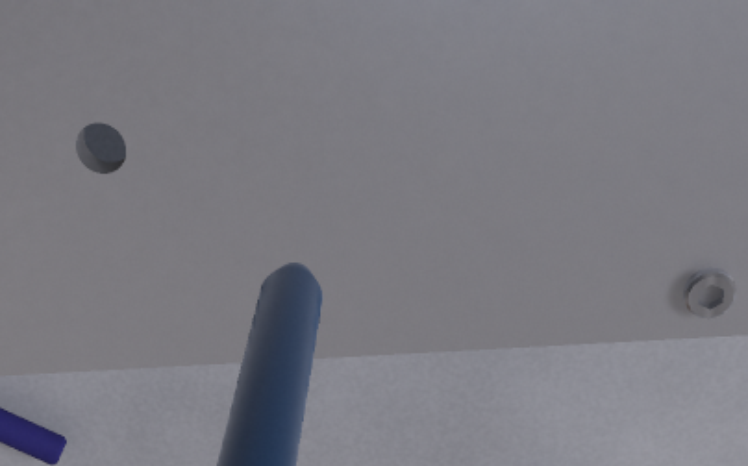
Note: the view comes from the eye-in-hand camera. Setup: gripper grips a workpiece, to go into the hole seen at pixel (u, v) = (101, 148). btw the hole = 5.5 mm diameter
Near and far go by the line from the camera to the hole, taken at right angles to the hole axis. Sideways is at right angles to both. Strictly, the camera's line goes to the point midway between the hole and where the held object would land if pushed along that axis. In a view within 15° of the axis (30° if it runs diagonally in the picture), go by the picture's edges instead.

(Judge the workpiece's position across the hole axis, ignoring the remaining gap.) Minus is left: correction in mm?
-20.0 mm
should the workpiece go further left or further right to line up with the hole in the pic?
further left
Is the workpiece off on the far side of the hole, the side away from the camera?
No
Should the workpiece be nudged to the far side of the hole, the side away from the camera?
Yes
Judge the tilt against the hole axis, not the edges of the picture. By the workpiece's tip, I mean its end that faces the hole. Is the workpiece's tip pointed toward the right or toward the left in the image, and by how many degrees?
Toward the left, 2°
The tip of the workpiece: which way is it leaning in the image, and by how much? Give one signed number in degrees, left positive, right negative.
2°
